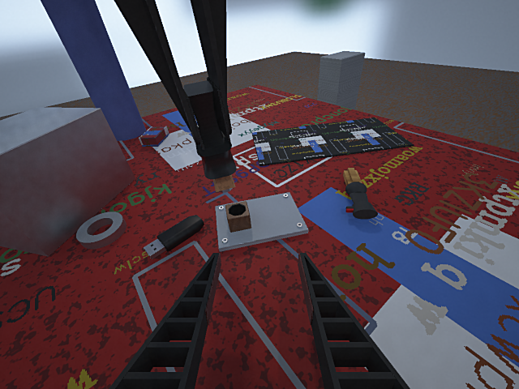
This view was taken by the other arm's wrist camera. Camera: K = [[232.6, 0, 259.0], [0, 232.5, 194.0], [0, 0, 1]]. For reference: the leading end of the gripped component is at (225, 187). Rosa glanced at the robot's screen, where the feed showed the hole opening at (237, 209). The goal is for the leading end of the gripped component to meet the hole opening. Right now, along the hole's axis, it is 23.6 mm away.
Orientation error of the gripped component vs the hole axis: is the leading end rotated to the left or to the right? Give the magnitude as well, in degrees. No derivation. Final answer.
right, 2.4 degrees
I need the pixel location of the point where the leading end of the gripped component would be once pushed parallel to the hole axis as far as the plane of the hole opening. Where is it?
(230, 210)
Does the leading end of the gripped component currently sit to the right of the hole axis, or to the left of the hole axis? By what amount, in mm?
left, 6 mm
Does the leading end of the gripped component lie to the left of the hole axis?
yes
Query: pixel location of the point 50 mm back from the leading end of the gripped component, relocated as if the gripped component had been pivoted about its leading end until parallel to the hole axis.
(211, 120)
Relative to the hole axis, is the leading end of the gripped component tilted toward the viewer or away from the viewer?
away
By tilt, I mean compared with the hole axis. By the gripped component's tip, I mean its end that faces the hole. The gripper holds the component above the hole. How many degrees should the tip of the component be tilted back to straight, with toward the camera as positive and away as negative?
+6.4°
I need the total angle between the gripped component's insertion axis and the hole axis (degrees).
6.8 degrees
